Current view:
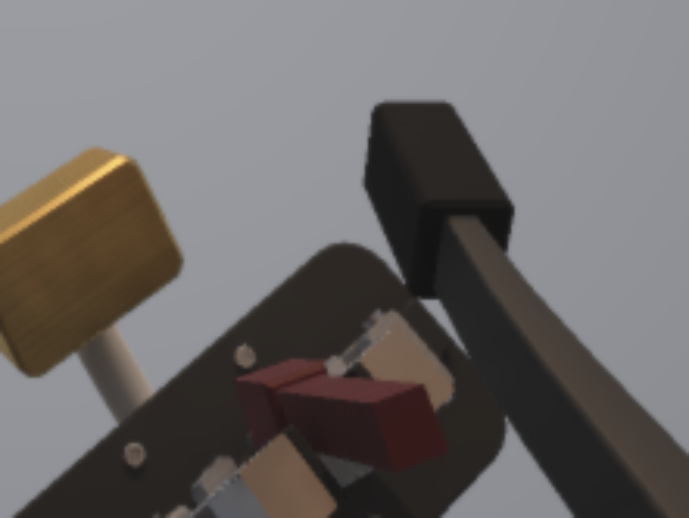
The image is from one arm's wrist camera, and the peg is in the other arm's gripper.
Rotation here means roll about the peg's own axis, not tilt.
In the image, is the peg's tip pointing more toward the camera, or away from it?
toward
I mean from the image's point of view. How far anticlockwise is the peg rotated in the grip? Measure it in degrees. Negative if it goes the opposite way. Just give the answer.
-19
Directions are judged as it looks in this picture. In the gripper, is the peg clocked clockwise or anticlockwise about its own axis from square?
clockwise
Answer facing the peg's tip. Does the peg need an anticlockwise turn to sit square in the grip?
yes
